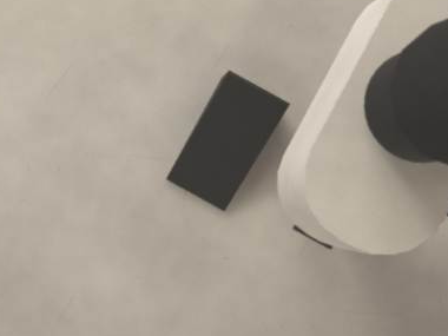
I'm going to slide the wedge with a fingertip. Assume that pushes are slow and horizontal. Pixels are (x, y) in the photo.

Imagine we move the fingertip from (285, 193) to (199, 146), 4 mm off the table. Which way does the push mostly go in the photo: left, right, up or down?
left

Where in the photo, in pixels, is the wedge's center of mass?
(233, 128)

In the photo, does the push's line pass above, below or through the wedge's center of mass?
Below it

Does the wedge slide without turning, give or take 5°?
No
